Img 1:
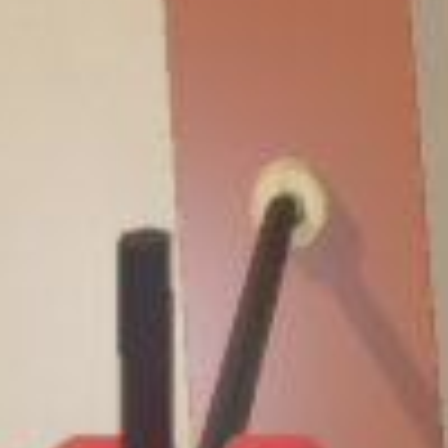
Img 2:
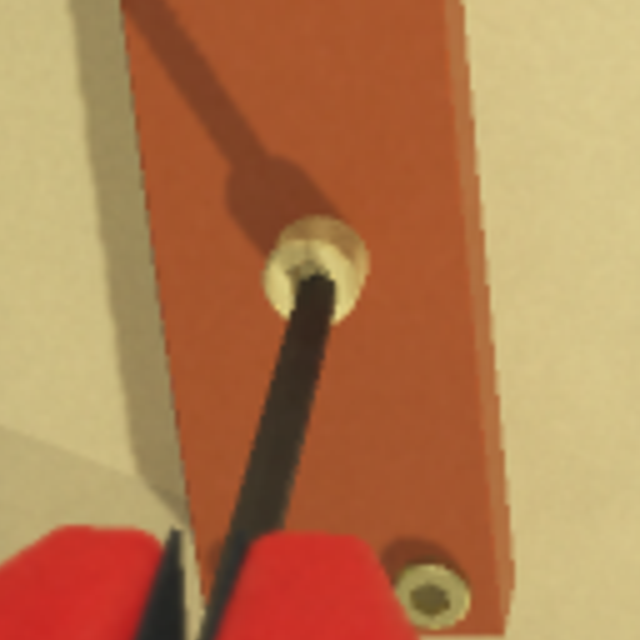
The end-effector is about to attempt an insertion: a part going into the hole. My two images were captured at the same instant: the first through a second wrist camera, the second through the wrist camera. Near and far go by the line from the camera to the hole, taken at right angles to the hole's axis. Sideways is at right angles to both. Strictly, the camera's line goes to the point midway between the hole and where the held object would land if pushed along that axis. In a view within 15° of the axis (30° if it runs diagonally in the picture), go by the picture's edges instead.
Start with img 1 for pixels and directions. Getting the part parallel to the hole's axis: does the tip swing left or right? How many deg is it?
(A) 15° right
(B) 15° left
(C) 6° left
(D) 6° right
C
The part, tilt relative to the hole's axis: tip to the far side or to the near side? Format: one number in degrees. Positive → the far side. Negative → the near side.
-5
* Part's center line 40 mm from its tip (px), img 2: [260, 512]
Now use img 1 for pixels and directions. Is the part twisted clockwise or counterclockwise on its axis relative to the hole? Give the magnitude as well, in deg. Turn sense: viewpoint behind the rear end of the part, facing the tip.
Hard to tell from this view: somewhere between 25° clockwise and 6° counterclockwise. A closer look or another angle would help.
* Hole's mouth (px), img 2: [309, 285]
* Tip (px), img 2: [318, 291]
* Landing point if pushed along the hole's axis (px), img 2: [319, 289]
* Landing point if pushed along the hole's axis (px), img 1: [282, 207]
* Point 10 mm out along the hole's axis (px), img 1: [290, 240]
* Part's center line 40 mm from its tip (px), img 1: [232, 400]
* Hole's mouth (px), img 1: [289, 210]
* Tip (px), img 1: [282, 208]
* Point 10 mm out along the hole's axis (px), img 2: [284, 341]
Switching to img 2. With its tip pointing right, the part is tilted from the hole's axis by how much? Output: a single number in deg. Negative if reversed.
-3
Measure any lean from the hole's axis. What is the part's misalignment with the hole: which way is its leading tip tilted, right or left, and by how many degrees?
Left, 3 degrees
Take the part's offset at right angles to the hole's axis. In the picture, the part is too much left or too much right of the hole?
Too much right
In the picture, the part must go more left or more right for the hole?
More left
